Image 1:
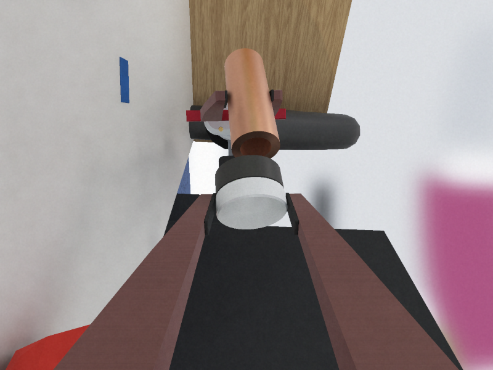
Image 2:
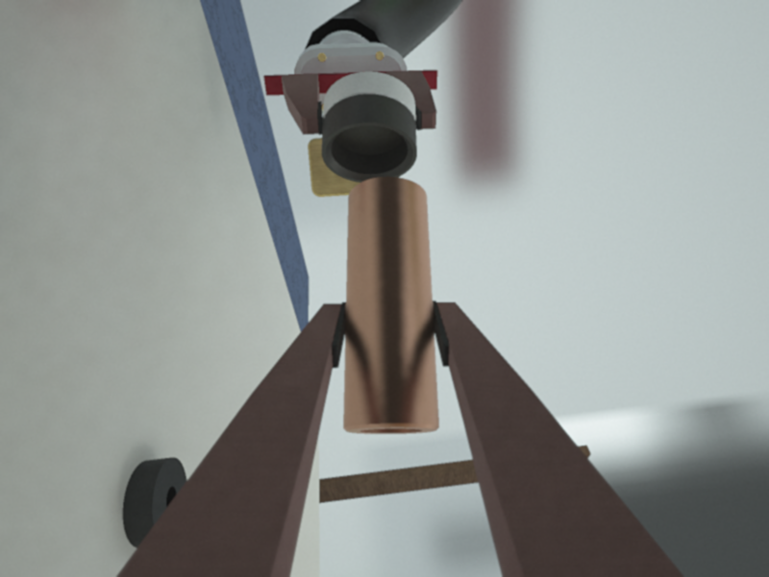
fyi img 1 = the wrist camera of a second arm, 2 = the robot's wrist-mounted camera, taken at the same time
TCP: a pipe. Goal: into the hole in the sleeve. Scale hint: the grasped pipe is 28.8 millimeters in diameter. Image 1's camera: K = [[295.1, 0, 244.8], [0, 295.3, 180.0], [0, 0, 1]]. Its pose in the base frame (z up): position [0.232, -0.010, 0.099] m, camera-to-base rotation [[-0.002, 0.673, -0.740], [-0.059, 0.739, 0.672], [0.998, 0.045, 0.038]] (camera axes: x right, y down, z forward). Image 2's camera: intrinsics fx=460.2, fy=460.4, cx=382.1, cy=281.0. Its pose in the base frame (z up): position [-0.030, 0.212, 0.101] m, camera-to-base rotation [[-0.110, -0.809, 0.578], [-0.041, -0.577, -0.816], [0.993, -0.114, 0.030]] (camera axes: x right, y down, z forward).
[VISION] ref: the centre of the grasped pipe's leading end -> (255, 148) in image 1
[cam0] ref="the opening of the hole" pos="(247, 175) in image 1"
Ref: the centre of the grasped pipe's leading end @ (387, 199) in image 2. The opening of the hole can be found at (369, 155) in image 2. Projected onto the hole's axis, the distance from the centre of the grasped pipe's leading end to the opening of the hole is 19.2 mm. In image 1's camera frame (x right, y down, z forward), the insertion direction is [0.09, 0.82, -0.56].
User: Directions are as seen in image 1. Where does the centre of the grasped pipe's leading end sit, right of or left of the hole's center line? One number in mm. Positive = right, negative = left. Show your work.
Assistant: Tip at (255, 148), hole at (247, 175)
Gap along the axis ≈ 19.2 mm
Pushed straight in, it lands at (259, 174)
Its miss has a component of 11.9 px right
Scale that way ≈ 1.81 px/mm
Offset = 11.9 / 1.81 = 6.6 mm
So: +6.6
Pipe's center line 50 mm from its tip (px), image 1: (247, 92)
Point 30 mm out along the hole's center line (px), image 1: (243, 135)
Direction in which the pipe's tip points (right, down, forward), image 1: [0.09, 0.82, -0.56]
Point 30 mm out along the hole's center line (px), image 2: (369, 225)
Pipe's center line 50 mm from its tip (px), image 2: (389, 332)
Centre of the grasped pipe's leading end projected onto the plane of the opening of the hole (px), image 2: (386, 156)

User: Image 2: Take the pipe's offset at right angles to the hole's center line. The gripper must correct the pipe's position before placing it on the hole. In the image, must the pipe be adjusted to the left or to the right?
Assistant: To the left

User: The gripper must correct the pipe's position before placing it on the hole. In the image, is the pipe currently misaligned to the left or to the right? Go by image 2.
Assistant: To the right
